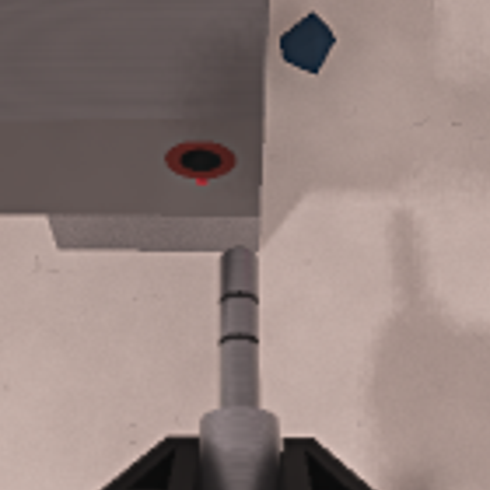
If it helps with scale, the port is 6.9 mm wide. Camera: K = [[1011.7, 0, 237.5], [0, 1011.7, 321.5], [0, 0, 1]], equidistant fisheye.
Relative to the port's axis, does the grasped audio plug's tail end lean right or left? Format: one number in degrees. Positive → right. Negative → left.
1
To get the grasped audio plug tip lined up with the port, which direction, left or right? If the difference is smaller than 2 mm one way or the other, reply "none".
Left
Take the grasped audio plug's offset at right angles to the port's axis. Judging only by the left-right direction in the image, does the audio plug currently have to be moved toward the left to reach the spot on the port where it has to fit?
Yes
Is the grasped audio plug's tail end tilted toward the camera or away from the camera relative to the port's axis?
Toward
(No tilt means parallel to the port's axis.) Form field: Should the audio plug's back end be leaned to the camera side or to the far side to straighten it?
The back end should be leaned 6° to the far side.
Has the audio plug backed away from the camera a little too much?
Yes
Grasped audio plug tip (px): [238, 254]
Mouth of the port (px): [200, 160]
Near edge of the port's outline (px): [200, 149]
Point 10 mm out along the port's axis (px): [198, 213]
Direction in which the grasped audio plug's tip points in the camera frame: [0.00, -0.87, 0.49]
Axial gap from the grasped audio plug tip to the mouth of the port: 12.9 mm
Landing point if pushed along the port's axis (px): [239, 186]
